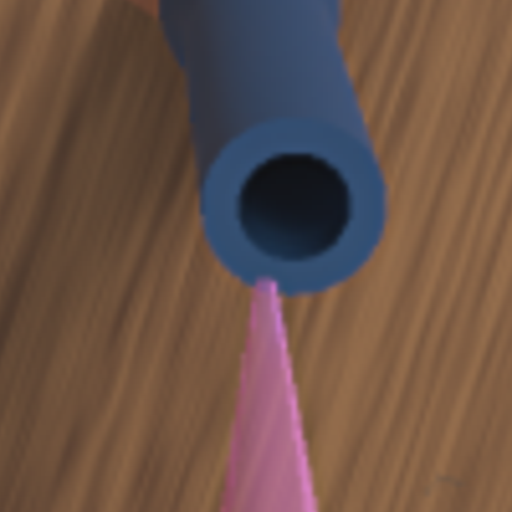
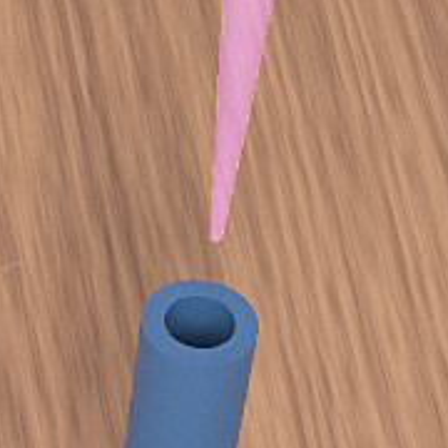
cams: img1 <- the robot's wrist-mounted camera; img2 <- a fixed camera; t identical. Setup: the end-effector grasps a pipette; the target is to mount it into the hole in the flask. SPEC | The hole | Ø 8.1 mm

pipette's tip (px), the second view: [215, 237]
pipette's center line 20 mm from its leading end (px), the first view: [266, 412]
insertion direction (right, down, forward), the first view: [-0.13, -0.27, 0.95]
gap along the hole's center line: 9.8 mm
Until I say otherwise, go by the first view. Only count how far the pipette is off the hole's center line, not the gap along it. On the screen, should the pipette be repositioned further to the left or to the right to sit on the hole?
It should be repositioned further to the right.
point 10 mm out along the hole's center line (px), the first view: [303, 248]
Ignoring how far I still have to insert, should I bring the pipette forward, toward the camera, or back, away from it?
I should bring it forward.
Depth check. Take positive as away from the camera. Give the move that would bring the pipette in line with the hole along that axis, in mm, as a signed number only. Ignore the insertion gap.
-2.2
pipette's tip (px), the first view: [265, 287]
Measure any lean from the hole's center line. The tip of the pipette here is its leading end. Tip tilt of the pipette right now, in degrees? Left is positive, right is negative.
-4°
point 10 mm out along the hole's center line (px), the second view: [209, 260]
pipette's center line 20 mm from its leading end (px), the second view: [235, 91]
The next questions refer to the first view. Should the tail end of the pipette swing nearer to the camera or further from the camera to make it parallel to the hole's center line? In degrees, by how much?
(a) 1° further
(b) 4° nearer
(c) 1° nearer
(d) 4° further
b
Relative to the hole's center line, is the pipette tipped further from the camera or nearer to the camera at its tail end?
further
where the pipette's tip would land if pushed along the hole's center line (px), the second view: [206, 298]
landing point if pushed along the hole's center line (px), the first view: [257, 245]
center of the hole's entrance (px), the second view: [200, 322]
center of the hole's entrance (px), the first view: [294, 207]
